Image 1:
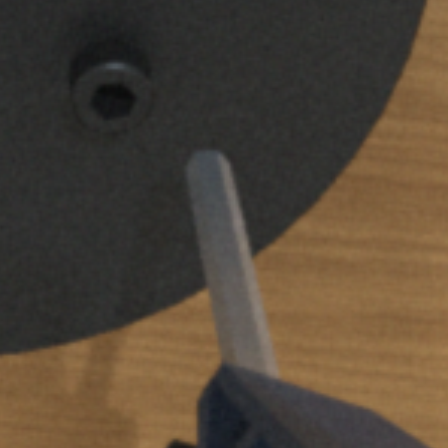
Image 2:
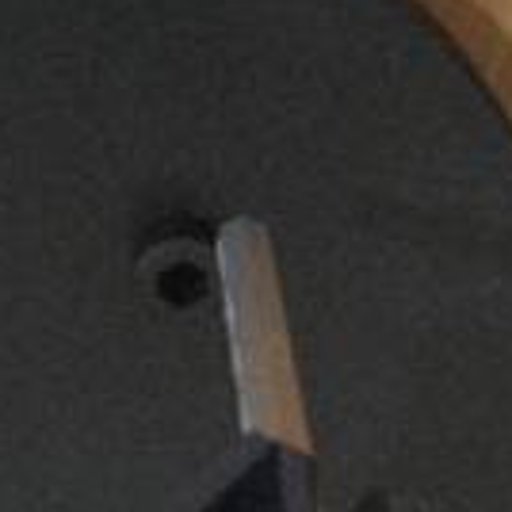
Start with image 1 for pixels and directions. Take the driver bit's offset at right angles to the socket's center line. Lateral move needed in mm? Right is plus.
-7.8 mm
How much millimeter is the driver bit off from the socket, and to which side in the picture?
7.8 mm to the right
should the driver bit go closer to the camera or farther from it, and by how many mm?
closer to the camera, 4.4 mm
